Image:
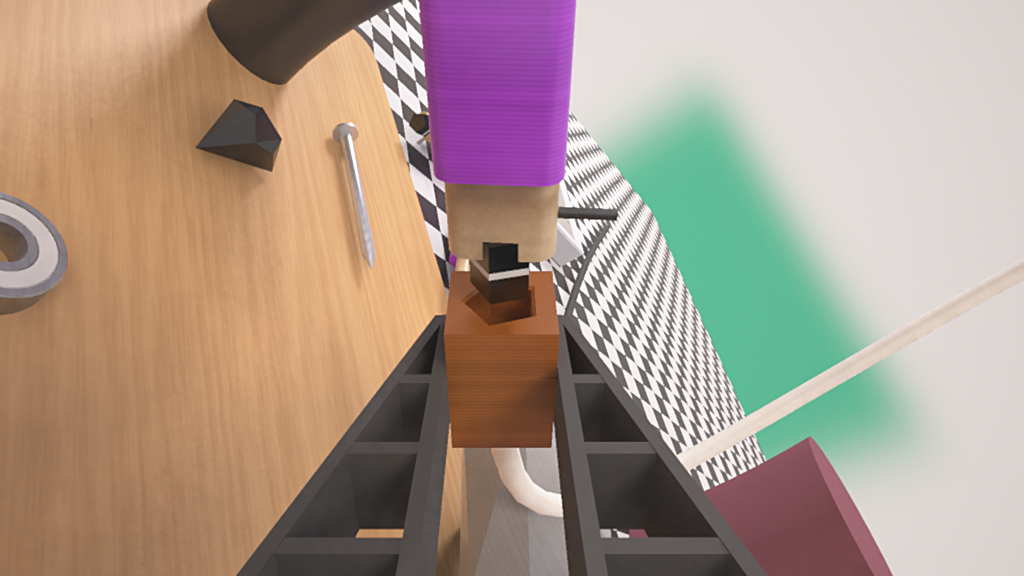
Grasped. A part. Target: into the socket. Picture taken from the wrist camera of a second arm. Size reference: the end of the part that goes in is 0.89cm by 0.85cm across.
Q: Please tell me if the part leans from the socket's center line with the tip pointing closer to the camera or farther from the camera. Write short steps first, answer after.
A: If it were straight, the part would be seen about 54° from end-on
It's seen about 50° from end-on
Its back end leans 54 - 50 = 4° closer to the camera, so its tip points farther from the camera
Answer: Farther
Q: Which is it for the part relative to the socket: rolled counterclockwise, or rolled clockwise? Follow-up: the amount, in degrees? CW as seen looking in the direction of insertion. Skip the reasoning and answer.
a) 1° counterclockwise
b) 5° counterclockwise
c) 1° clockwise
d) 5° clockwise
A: d
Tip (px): x=502, y=285
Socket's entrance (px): x=501, y=300
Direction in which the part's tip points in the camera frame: [0.01, 0.76, 0.65]
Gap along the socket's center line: 2.9 mm
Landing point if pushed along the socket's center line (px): x=502, y=301
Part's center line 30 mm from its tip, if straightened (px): x=502, y=76
